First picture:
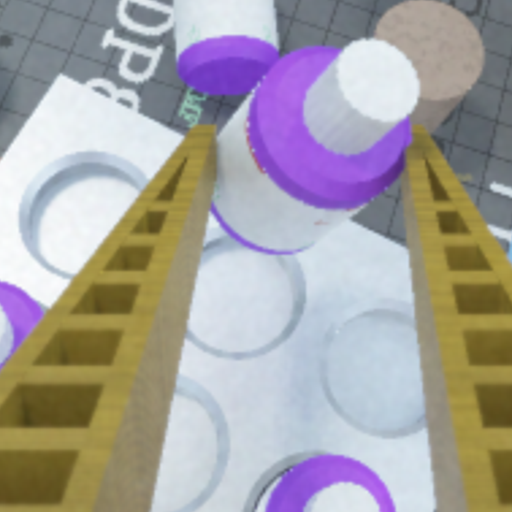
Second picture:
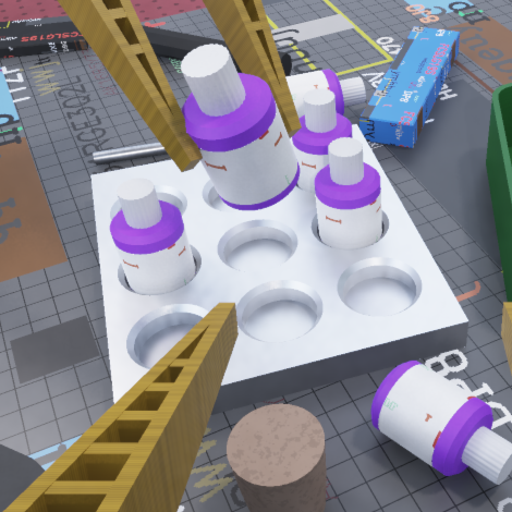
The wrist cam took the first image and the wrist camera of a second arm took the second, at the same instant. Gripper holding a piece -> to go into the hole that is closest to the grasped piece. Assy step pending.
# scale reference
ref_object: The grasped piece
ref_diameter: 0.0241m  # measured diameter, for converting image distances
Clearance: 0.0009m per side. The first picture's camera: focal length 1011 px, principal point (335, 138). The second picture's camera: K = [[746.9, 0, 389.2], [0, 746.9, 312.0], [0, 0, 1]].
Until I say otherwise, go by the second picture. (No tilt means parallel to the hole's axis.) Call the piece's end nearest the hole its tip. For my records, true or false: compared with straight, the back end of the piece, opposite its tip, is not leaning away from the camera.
True
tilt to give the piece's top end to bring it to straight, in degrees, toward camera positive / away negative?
-8.2°
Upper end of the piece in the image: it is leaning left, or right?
left
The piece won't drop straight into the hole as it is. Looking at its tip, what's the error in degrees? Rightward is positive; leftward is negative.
+11.3°
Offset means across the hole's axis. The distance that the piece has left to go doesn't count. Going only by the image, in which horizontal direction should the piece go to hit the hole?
Leftward
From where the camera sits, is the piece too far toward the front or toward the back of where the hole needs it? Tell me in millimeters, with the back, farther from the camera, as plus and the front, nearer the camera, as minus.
-2.9 mm
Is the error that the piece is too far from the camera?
No
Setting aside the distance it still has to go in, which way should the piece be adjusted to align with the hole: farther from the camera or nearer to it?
Farther
